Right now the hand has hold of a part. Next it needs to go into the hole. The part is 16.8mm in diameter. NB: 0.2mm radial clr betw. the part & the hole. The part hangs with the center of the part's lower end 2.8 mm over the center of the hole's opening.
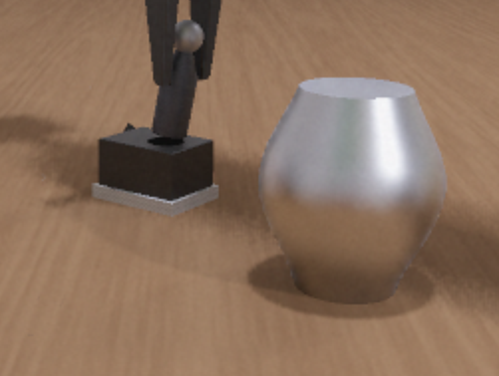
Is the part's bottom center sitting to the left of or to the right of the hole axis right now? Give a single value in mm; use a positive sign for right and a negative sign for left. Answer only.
+1.5

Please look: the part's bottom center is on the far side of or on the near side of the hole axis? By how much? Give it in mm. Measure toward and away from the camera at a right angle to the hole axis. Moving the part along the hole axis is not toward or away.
Unclear from this view: probably between 10.0 mm to the near side and 6.0 mm to the far side. I'd look again from closer, or from another side.

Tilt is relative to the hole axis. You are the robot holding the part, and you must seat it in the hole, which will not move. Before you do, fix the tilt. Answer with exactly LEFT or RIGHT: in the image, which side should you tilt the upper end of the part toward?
LEFT

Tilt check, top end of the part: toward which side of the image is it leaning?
Right
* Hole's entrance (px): [165, 141]
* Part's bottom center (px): [168, 133]
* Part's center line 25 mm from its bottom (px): [178, 81]
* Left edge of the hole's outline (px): [146, 141]
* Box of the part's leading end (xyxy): [152, 128, 185, 139]
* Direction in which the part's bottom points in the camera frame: [-0.18, 0.95, 0.25]
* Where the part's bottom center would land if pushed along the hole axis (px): [168, 139]
